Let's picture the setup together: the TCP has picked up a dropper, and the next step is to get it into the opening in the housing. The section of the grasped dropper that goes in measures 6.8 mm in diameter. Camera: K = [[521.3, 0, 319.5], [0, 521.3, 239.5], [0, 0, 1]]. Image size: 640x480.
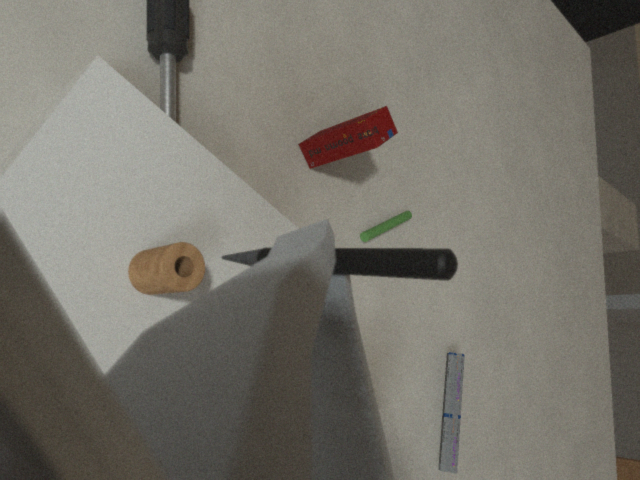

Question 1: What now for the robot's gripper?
Swing the dropper's back end 6° toward the top of the picture and 3° further from the camera, pivoting on its leading end. Shift the dropper 1 mm toward the bottom of the picture and 2 mm nearer to the camera. Then slide it straight in.
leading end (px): (223, 257)
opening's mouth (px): (184, 266)
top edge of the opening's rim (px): (182, 255)
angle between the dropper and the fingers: 47°
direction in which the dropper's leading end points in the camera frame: [-0.68, 0.01, 0.74]
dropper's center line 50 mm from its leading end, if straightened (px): (321, 241)
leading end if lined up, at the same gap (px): (218, 261)
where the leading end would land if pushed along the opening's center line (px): (189, 263)
